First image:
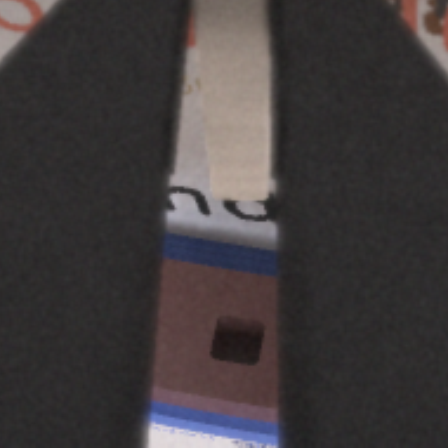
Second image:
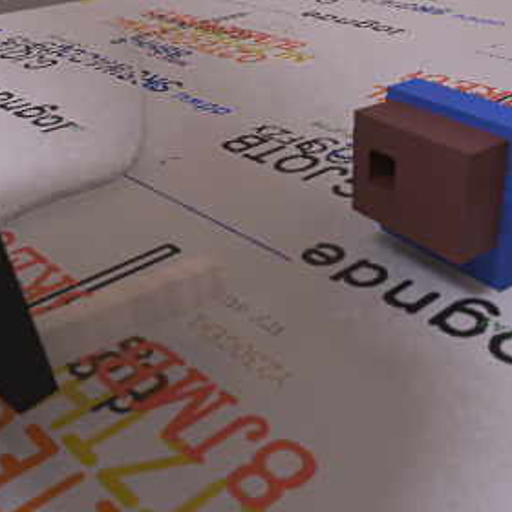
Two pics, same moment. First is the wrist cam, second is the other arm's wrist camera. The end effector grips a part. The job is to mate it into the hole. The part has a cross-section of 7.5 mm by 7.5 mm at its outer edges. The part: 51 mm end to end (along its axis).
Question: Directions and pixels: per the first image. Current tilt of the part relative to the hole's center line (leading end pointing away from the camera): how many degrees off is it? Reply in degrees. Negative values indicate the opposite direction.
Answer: 0

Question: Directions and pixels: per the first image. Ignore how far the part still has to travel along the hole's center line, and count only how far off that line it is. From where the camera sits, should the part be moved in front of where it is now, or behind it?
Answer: in front

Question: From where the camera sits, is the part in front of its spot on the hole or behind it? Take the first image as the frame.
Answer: behind

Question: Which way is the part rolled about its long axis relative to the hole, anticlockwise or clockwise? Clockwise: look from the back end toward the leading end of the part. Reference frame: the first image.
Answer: Anticlockwise

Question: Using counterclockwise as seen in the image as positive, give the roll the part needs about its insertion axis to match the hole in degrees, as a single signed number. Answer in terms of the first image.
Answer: -9
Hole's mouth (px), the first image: (237, 340)
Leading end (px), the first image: (240, 176)
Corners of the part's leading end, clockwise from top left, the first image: (214, 152), (268, 153), (267, 201), (211, 200)
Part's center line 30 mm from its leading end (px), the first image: (234, 46)
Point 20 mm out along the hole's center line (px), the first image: (234, 303)
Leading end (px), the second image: (214, 275)
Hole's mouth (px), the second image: (381, 170)
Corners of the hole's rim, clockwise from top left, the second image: (369, 147), (396, 158), (394, 194), (367, 181)
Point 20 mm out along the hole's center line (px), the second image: (311, 195)
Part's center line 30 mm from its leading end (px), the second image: (68, 333)
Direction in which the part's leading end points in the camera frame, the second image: [0.79, -0.30, 0.53]
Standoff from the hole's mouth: 44.7 mm
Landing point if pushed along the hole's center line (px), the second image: (380, 210)
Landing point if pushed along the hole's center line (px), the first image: (246, 290)
